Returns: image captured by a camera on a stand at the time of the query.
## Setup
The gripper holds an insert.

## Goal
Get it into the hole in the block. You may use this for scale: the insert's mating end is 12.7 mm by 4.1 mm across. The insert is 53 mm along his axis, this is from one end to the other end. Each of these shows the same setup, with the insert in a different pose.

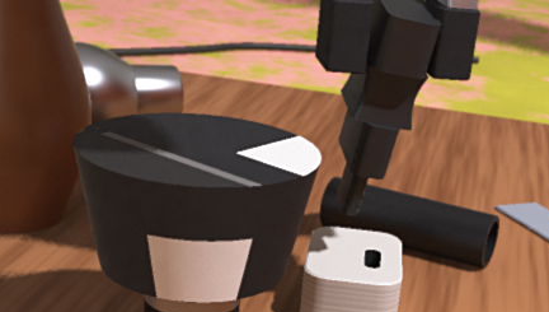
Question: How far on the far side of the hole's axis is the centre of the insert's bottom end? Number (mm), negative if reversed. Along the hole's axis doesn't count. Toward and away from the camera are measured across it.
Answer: 3.9

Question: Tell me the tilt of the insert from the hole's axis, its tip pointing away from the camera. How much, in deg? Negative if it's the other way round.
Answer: 6

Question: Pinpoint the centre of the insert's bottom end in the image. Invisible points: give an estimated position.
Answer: [346, 204]

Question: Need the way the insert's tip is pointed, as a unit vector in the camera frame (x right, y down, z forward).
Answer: [-0.27, 0.82, 0.51]

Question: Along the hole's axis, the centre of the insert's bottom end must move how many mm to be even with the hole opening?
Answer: 12.6 mm

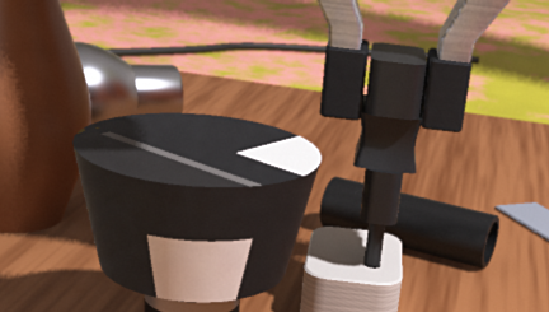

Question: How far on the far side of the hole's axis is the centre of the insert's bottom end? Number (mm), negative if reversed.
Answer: 0.0

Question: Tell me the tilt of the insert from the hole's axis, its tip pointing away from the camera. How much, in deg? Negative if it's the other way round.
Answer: 0

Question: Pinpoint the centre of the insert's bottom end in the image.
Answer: [372, 258]

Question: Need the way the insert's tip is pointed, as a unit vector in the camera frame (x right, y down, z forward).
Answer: [-0.11, 0.90, 0.42]

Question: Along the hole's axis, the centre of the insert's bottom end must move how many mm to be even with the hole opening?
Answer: 0.2 mm

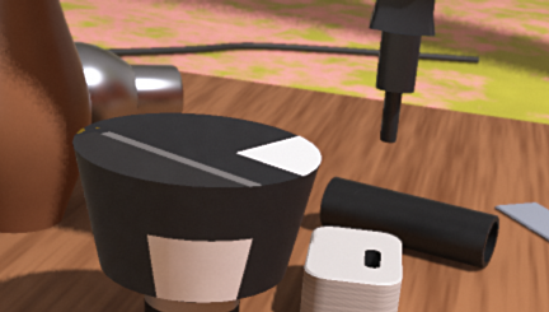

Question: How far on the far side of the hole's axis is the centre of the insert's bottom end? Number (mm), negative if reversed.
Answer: 0.0

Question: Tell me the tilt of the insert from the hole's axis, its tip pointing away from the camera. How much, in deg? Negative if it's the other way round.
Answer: 0

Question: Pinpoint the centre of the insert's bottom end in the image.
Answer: [388, 136]

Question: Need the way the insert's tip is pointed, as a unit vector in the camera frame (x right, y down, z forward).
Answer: [-0.11, 0.90, 0.42]

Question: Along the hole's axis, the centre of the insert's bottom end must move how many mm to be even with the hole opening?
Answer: 33.0 mm

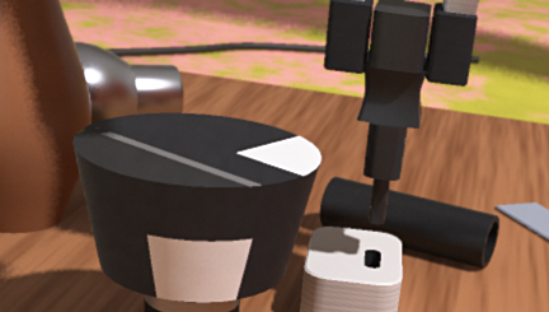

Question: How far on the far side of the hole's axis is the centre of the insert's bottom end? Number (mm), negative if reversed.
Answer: 3.7

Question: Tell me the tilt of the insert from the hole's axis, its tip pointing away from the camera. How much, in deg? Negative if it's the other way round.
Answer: 0

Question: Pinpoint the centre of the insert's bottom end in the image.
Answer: [377, 216]

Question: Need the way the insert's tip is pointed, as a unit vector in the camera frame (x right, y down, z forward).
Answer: [-0.11, 0.90, 0.42]

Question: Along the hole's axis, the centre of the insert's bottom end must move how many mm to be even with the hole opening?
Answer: 10.4 mm
